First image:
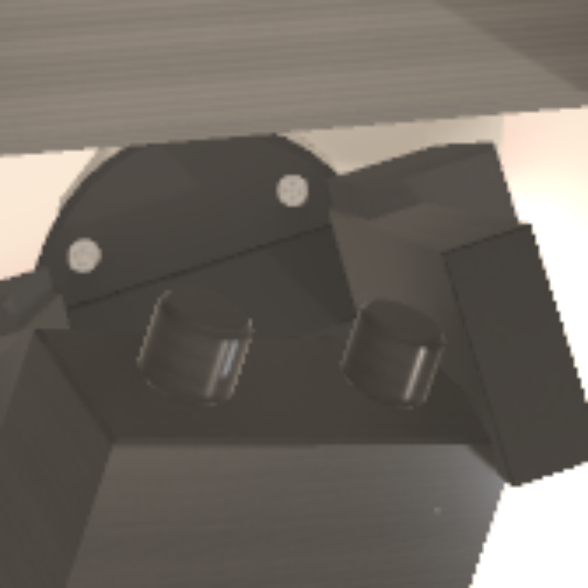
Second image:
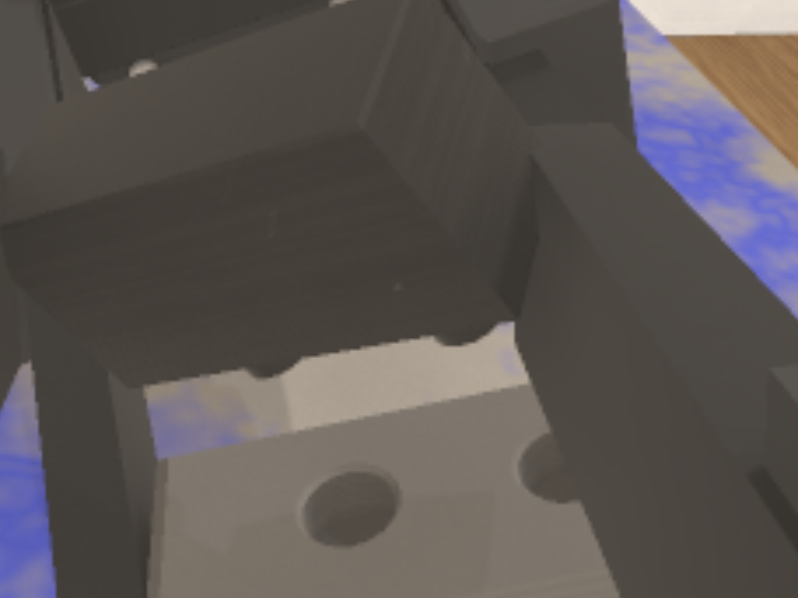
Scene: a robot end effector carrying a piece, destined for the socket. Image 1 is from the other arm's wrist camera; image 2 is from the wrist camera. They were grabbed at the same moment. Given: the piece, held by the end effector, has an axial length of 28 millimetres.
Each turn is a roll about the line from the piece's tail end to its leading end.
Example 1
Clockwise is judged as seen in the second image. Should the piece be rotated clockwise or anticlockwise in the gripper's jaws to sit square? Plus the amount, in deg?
anticlockwise, 22°
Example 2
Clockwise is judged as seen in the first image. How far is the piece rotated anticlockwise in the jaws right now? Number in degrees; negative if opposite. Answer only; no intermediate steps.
22
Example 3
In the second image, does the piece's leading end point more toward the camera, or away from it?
away
